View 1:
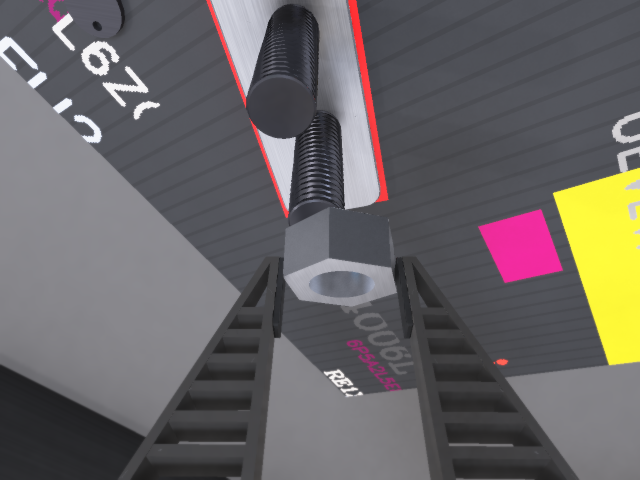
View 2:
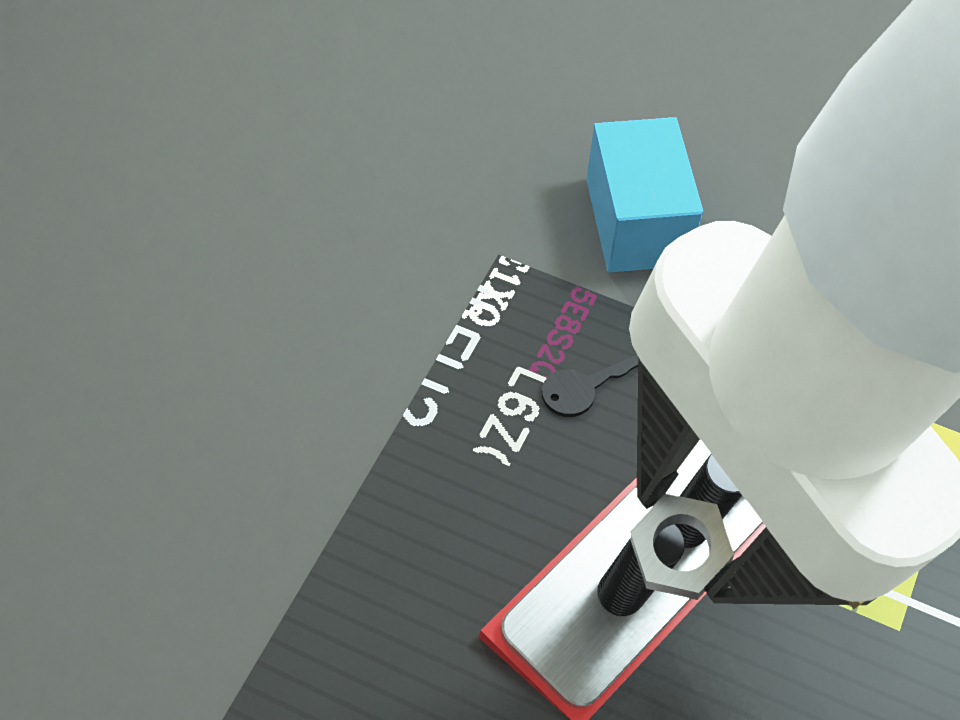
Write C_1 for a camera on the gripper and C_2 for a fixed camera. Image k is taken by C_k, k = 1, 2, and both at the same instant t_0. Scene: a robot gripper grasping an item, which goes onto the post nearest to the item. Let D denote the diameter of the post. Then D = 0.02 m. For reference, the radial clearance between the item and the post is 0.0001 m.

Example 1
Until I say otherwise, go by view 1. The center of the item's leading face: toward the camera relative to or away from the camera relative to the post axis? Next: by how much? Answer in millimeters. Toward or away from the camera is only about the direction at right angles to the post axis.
toward, 1 mm

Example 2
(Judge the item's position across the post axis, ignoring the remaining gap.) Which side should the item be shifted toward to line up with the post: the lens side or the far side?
the far side
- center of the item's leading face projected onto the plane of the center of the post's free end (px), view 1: x=340, y=221
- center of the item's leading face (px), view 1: x=341, y=237

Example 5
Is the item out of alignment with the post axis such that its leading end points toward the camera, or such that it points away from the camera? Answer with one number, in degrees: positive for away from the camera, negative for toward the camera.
-18
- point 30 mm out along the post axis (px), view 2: x=682, y=511

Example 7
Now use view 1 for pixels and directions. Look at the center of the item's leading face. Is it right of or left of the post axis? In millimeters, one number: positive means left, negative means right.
-8

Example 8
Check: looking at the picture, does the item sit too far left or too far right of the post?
Too far right
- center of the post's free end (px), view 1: x=316, y=222
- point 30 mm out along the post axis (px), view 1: x=314, y=290
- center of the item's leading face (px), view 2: x=680, y=551
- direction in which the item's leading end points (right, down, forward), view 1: [0.02, -0.87, 0.49]
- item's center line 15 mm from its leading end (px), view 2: x=681, y=543
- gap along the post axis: 8 mm
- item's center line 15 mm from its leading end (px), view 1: x=341, y=279
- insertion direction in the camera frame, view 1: [0.01, -0.68, 0.73]
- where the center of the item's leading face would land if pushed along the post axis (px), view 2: x=674, y=558
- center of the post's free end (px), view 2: x=660, y=541

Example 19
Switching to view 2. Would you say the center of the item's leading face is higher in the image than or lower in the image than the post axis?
lower

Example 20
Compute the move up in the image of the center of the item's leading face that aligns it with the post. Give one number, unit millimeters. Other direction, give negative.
6
